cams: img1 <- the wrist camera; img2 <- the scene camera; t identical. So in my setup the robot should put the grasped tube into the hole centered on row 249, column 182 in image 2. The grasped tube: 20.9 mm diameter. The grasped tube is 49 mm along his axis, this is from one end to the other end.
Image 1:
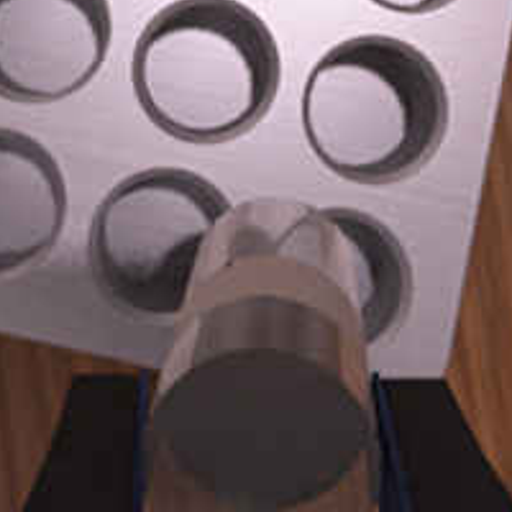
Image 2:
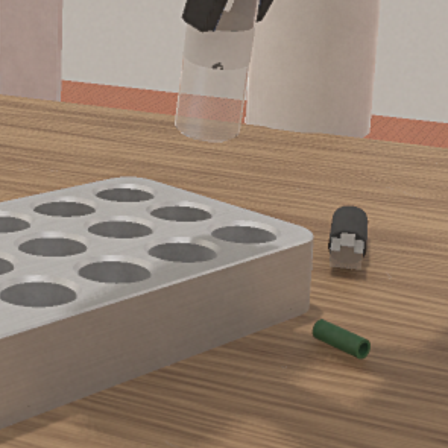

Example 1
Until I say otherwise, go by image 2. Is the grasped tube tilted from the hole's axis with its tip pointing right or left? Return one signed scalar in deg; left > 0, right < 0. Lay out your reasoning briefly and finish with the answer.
Tip at [206, 129]
30 mm back along its center line: [218, 41]
If it were straight, that would be at [211, 37]
The difference has a component of 7.7 px right
At about 3.21 px/mm, that's 7.7 / 3.21 = 2.4 mm
Its back end leans asin(2.4 / 30) = 5° that way, so its tip points left
Answer: 5
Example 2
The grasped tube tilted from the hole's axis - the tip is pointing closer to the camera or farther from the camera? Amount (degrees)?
10 degrees farther
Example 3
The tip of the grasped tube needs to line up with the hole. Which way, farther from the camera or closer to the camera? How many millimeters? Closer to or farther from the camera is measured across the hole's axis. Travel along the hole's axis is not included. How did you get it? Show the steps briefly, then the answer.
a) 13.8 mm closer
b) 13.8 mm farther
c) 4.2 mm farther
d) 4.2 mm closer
Tip at [206, 129], hole at [182, 249]
Gap along the axis ≈ 35.8 mm
Pushed straight in, it lands at [201, 236]
Its miss has a component of 13.7 px farther from the camera
Scale that way ≈ 0.99 px/mm
Offset = 13.7 / 0.99 = 13.8 mm
Answer: a
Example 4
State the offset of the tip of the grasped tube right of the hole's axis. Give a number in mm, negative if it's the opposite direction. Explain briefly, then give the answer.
Tip at [206, 129], hole at [182, 249]
Gap along the axis ≈ 35.8 mm
Pushed straight in, it lands at [201, 236]
Its miss has a component of 18.7 px right
Scale that way ≈ 3.12 px/mm
Offset = 18.7 / 3.12 = 6.0 mm
Answer: 6.0
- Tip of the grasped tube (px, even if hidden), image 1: [275, 273]
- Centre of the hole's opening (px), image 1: [164, 245]
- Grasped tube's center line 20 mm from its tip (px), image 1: [270, 334]
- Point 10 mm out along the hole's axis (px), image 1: [163, 255]
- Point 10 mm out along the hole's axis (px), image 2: [183, 218]
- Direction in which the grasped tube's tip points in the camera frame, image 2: [-0.09, 0.92, 0.38]
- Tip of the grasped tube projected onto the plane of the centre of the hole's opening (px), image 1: [255, 234]
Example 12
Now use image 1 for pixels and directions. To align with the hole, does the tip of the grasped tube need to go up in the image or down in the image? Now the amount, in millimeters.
1.6 mm down
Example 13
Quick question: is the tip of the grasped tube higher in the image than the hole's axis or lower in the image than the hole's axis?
Higher
